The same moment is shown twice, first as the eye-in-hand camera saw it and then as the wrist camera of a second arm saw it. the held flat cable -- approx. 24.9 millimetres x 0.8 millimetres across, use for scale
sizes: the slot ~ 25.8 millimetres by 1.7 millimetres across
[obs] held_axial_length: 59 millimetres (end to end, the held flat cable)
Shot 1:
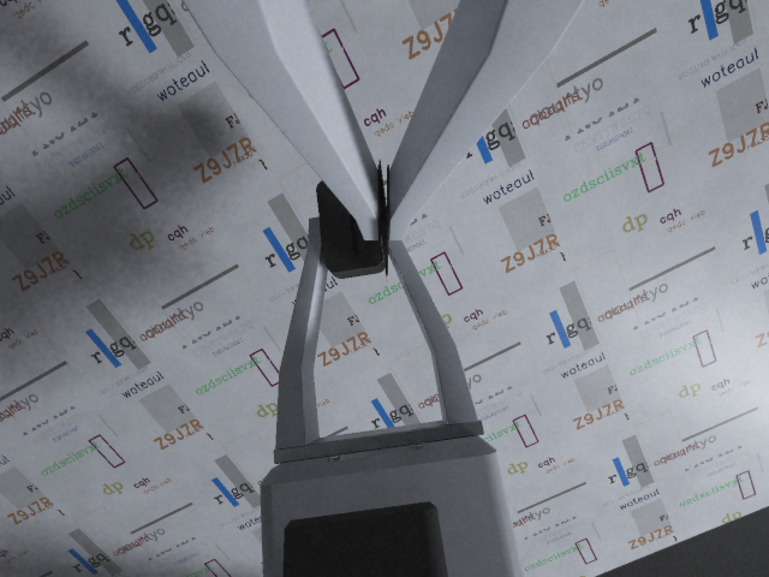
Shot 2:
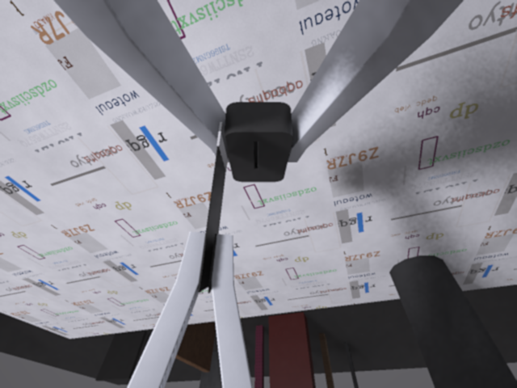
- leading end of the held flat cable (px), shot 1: [384, 258]
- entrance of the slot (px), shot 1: [353, 230]
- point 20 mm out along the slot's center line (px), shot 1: [346, 215]
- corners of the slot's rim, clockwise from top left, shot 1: [348, 206], [351, 206], [358, 254], [355, 255]
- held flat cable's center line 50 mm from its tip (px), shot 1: [383, 206]
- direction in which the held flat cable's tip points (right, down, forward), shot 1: [0.00, 0.28, 0.96]
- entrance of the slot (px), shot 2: [256, 156]
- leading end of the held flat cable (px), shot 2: [224, 138]
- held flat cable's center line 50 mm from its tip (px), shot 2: [209, 260]
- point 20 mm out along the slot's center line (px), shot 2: [255, 194]
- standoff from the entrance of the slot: 1.3 mm
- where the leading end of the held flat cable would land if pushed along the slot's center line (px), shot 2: [225, 136]
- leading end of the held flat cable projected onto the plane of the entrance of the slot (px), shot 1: [384, 258]
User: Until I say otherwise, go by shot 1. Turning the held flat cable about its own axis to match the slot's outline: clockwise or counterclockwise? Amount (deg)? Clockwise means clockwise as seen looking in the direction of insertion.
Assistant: counterclockwise, 2 degrees
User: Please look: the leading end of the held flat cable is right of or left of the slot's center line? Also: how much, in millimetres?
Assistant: right, 10.1 mm
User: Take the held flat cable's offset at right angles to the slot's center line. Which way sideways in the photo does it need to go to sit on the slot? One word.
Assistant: left
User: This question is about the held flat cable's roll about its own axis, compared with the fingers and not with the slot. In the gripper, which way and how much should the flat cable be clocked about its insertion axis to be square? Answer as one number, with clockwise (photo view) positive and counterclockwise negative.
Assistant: 7°
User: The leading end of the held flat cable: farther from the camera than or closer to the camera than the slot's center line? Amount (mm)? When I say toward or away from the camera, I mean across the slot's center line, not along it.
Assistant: closer, 19.0 mm
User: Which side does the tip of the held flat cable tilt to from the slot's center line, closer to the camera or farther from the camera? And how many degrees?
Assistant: closer, 4 degrees
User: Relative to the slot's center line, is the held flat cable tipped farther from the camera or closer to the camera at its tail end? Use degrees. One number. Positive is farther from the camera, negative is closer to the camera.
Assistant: +4
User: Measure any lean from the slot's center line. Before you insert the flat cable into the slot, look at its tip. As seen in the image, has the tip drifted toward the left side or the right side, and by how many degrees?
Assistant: The left side, 5 degrees
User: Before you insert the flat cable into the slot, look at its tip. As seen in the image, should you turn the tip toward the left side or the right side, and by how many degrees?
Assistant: The right side, 5 degrees
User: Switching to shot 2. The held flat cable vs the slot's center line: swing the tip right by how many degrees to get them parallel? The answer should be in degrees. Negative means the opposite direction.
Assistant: -4
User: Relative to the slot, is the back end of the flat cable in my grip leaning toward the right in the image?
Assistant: No
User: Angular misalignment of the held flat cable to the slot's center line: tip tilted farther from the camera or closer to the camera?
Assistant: closer
